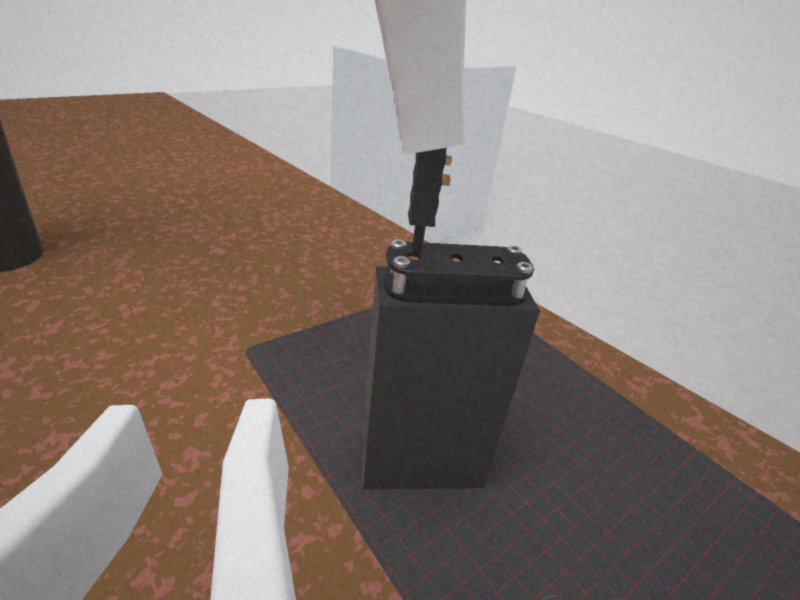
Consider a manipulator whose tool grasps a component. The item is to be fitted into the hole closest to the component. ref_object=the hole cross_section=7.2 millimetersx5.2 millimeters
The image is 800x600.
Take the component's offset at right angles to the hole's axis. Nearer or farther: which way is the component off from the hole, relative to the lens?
Farther
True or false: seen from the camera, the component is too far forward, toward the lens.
False
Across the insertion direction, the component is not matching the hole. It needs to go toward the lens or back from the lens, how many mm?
Toward the lens, 5.4 mm.
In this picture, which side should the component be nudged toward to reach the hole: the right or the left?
It should be nudged toward the left.
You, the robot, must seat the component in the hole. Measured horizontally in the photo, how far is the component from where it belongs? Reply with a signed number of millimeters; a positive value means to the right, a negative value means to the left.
+0.9 mm
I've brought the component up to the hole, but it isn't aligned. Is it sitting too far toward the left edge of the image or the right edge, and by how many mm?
The right edge, 0.9 mm
